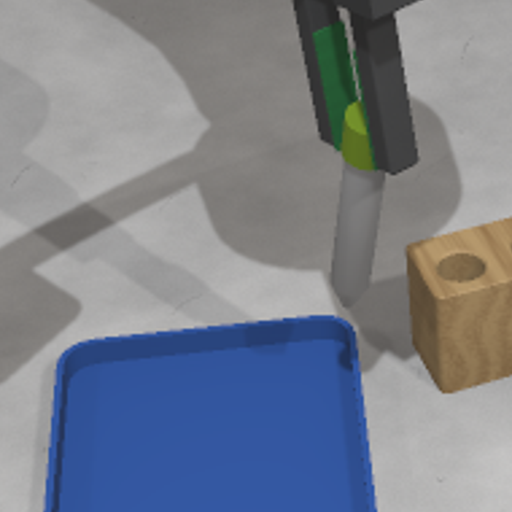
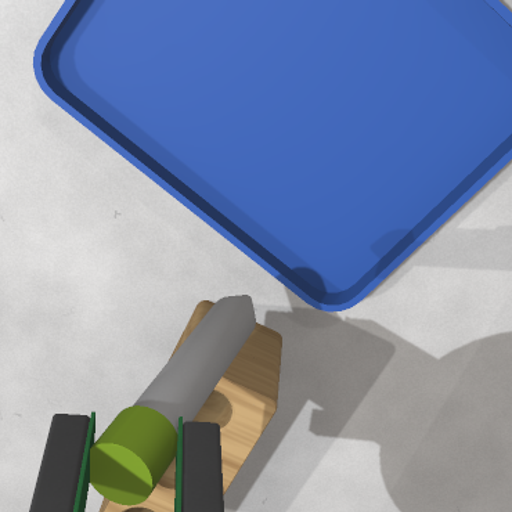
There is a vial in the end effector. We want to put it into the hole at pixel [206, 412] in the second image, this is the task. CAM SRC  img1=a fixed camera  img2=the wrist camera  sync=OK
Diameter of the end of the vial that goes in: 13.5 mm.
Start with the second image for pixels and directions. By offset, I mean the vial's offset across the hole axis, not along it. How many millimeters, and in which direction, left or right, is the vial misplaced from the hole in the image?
5.7 mm, right
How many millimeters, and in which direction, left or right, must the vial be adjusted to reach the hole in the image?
5.7 mm, left
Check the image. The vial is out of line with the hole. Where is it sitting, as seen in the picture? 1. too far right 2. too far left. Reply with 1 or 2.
1
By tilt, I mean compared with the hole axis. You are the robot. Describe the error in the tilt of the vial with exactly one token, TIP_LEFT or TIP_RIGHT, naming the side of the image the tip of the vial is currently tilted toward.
TIP_RIGHT
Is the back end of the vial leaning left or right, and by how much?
Left, 14°
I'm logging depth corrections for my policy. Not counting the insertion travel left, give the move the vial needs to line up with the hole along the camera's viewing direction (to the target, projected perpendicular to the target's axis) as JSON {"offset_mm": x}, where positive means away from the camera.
{"offset_mm": 44.2}
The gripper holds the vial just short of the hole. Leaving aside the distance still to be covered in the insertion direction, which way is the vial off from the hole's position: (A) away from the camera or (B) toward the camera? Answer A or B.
B
